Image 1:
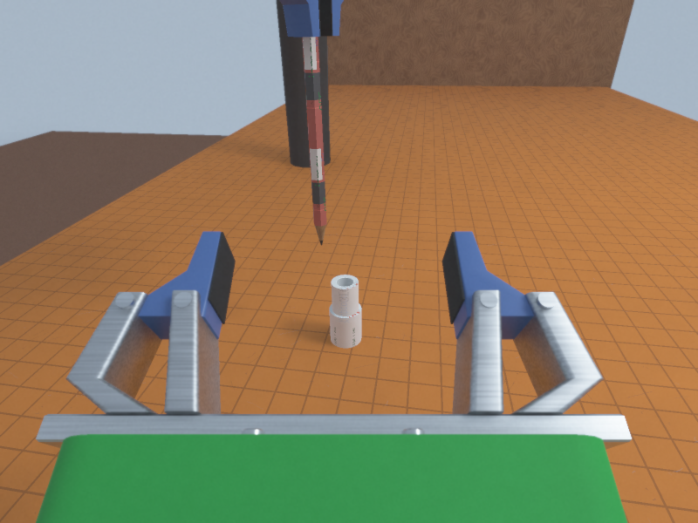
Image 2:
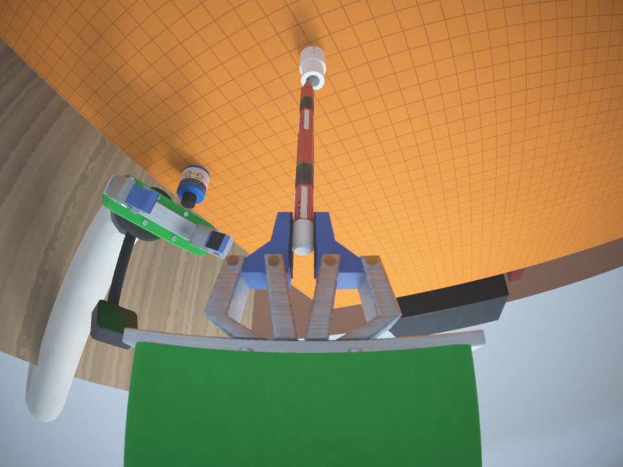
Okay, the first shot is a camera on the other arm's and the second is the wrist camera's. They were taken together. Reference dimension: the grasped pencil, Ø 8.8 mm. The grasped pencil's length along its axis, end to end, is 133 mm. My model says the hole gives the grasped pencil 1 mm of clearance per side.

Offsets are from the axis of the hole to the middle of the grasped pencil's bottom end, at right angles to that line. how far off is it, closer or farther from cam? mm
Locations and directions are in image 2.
closer, 15.4 mm
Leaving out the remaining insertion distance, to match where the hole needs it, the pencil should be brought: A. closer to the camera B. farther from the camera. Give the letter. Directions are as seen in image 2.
B
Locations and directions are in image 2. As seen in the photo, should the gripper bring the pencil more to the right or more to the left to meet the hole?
It should bring it more to the right.
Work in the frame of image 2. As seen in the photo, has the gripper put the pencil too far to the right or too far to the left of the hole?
It has put it too far to the left.
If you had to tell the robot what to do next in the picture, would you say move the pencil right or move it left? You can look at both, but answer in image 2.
I'd say move it right.
